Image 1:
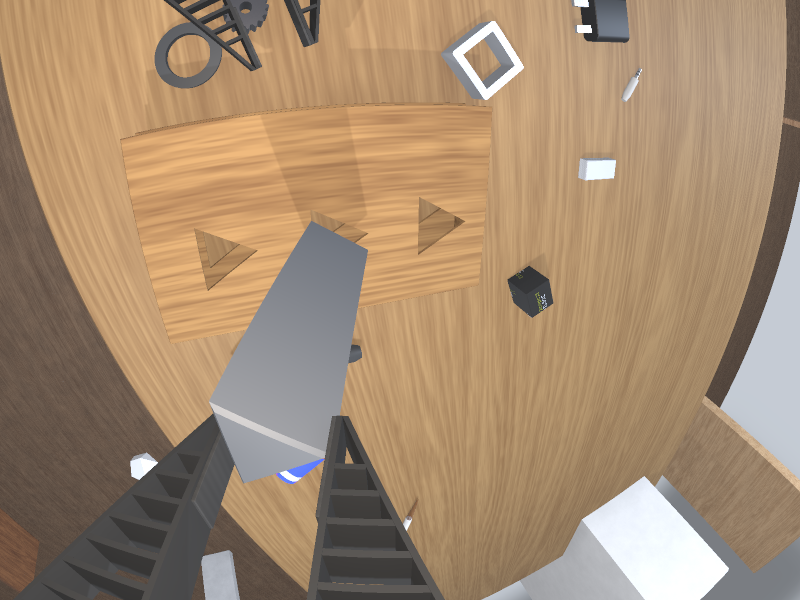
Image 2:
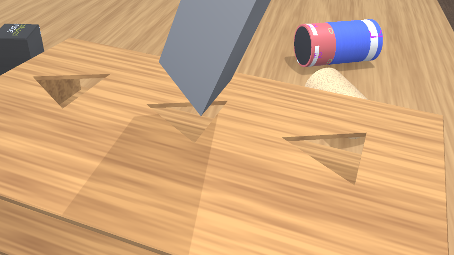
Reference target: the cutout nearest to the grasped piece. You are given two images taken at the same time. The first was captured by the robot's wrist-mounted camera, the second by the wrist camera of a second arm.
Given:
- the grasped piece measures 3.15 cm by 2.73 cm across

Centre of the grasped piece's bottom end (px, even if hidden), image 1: (332, 249)
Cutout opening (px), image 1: (331, 238)
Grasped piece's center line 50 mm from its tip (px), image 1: (313, 298)
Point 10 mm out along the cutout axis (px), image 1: (336, 245)
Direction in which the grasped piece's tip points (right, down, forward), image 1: [0.00, -0.49, 0.87]
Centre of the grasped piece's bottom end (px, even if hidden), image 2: (196, 87)
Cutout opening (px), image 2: (189, 114)
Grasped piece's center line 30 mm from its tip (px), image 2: (224, 24)
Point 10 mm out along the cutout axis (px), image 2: (189, 93)
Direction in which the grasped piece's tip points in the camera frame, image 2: [-0.37, 0.69, 0.62]
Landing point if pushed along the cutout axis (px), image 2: (196, 115)
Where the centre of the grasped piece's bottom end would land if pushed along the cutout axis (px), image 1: (326, 240)
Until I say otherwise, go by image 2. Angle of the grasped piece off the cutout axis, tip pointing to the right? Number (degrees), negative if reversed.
-19
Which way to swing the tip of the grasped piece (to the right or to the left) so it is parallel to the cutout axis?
Right
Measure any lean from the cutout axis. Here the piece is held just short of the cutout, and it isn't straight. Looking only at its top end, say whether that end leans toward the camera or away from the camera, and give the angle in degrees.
Toward the camera, 10°
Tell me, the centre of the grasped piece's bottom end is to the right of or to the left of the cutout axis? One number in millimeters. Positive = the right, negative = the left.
+2.8
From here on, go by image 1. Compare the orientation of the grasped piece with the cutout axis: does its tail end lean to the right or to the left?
Left
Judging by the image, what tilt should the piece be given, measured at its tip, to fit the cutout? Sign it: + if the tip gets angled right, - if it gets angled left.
-21°
